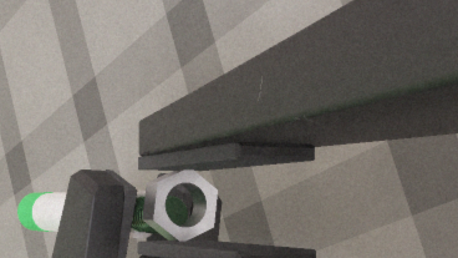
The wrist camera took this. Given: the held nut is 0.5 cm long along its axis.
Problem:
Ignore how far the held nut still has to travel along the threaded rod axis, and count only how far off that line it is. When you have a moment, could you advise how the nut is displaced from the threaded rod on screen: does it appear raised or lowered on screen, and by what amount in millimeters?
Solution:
Raised, 1.6 mm
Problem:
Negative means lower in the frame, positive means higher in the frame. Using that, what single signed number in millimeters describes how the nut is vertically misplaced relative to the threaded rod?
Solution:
+1.6 mm
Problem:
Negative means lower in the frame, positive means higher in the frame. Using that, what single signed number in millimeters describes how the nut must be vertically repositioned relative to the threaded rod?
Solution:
-1.6 mm
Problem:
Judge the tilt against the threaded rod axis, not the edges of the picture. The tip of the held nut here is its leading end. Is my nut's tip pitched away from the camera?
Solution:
Yes.
